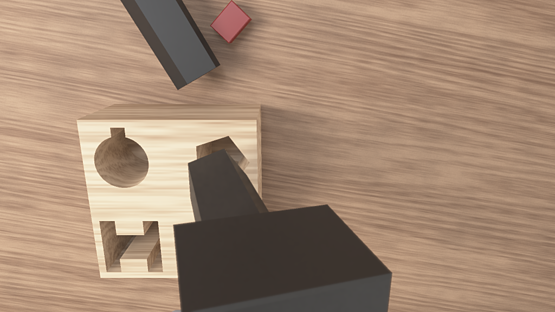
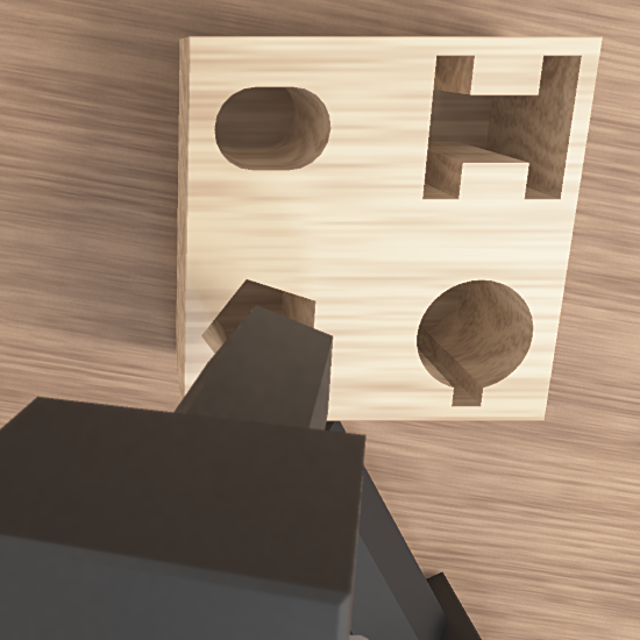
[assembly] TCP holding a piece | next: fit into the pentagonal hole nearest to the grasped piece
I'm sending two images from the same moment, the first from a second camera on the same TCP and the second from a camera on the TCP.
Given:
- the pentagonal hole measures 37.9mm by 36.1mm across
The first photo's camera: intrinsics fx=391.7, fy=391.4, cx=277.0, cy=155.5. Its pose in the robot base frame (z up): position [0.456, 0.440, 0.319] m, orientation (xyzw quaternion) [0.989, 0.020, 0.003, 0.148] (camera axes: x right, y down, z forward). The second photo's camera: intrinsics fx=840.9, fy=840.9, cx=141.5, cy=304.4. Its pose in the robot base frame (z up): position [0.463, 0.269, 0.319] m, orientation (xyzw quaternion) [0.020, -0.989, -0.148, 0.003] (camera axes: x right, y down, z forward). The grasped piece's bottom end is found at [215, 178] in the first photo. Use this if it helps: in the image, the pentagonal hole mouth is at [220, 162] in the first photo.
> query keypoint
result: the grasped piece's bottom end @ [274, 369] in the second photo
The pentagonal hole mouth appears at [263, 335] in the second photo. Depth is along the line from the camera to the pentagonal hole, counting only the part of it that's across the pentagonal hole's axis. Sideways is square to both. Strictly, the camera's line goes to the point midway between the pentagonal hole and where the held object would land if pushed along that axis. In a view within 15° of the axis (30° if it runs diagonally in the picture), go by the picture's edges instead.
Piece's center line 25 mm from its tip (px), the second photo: [260, 400]
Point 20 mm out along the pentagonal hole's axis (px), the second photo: [272, 357]
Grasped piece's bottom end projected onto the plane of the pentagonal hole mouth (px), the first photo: [222, 163]
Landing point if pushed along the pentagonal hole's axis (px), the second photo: [260, 335]
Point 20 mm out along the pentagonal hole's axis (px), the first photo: [216, 172]
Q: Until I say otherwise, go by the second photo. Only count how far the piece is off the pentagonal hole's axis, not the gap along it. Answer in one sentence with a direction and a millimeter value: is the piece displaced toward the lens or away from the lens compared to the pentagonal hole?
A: It is displaced 0.7 mm toward the lens.
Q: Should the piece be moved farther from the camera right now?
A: Yes
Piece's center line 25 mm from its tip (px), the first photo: [221, 194]
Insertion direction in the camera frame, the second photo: [0.00, -0.29, 0.96]
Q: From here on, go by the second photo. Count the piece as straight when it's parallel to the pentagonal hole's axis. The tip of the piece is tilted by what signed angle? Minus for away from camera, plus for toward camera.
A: -9°
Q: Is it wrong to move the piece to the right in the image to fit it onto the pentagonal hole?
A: No
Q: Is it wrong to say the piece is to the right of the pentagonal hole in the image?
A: Yes
